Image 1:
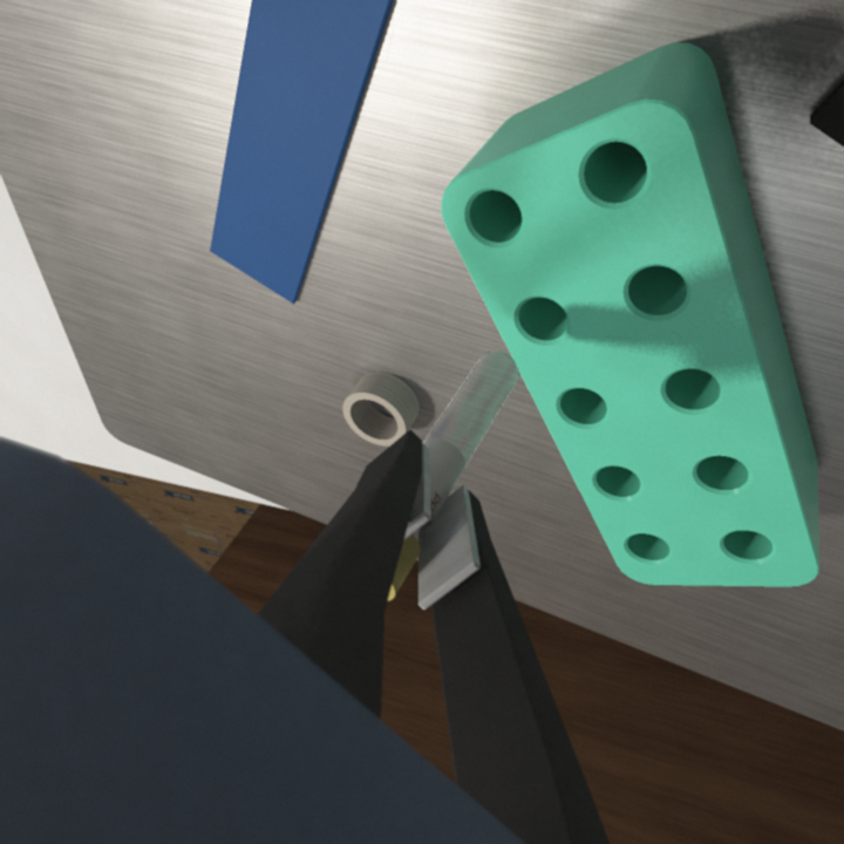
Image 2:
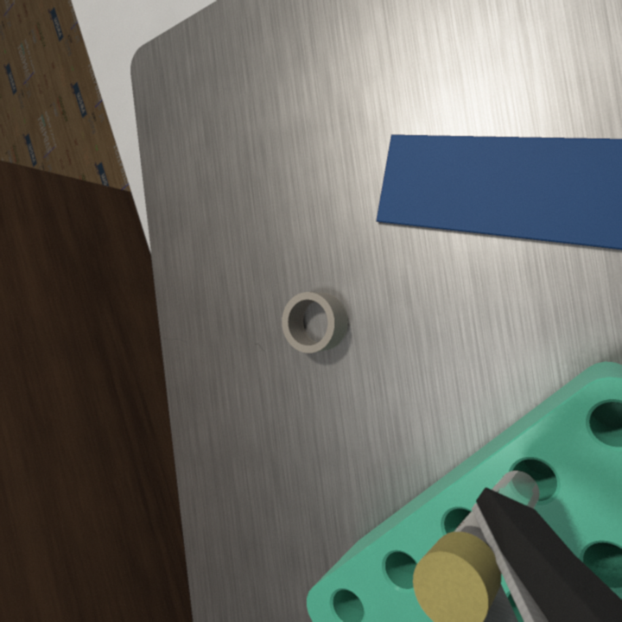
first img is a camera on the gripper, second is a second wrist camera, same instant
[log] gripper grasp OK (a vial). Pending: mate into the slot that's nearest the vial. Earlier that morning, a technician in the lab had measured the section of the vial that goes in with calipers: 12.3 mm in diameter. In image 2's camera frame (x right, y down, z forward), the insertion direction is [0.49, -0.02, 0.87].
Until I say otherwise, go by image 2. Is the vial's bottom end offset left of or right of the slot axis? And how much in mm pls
left, 3 mm

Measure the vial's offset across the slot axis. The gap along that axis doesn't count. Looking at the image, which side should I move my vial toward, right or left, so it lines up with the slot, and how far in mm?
Right, 3 mm
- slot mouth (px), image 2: [533, 481]
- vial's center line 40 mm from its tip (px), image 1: [438, 463]
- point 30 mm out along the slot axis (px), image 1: [512, 380]
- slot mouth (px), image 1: [541, 321]
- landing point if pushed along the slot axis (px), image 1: [525, 319]
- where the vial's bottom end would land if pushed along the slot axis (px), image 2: [528, 466]

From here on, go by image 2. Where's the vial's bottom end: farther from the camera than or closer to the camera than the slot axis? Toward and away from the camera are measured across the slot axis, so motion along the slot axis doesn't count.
closer

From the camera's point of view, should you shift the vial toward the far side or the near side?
The far side
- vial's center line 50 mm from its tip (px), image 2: [481, 543]
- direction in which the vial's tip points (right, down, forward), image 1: [0.45, -0.65, 0.62]
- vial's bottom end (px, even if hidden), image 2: [519, 489]
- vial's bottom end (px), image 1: [500, 367]

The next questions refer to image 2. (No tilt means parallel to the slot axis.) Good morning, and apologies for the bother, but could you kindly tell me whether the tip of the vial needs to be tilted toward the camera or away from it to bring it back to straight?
Toward

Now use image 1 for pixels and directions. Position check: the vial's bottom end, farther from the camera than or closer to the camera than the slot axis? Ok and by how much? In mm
farther, 2 mm

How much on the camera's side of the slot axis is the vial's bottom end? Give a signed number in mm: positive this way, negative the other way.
-2
